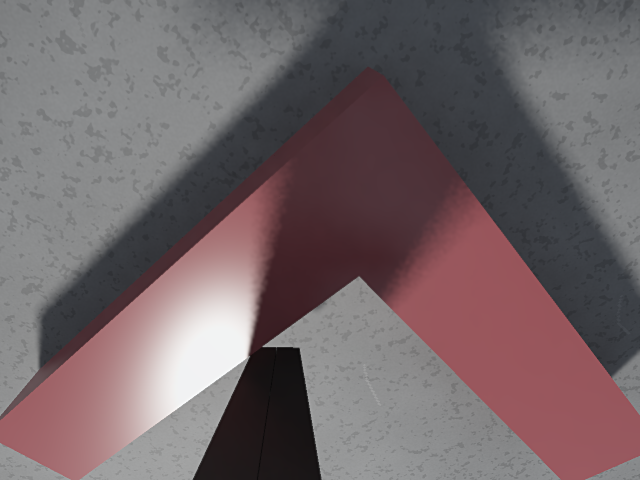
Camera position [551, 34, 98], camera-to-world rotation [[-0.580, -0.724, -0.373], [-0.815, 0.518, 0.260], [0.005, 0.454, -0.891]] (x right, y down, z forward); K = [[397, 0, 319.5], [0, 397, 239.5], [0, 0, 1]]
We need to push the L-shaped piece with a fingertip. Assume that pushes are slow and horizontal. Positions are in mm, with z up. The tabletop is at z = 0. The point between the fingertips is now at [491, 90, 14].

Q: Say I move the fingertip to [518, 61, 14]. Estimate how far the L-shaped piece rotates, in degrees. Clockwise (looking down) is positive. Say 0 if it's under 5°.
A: 17
